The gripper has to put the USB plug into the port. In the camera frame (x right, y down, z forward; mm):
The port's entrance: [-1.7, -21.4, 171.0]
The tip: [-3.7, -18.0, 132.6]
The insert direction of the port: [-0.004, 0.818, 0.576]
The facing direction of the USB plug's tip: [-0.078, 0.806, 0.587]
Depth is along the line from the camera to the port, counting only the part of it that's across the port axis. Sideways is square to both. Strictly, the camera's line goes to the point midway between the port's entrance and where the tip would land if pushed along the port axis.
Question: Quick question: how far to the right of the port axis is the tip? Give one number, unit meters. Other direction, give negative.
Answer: -0.0026
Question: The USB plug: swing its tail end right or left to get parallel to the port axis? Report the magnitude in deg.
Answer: Left, 4°
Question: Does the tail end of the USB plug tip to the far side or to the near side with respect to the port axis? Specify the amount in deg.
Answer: Near side, 1°
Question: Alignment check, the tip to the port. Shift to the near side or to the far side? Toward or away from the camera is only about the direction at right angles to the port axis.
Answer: Far side
